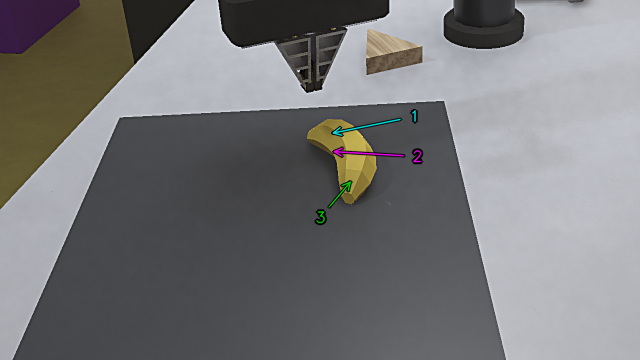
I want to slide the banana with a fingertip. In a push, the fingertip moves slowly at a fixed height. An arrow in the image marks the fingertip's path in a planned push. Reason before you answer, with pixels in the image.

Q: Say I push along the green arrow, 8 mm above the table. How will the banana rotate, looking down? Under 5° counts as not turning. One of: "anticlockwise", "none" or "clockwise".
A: Center of mass: (346, 152)
Path: (329, 206) to (350, 182)
Looking along the push, its line passes 19 mm right of the center of mass.
Pushing on the right turns it counterclockwise.
Answer: anticlockwise
